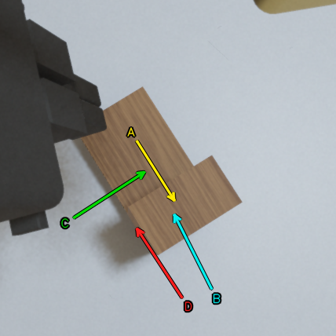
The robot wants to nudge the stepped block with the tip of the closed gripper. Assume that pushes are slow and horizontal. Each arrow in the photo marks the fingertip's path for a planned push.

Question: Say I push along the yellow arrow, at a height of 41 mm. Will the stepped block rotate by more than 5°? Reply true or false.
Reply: false
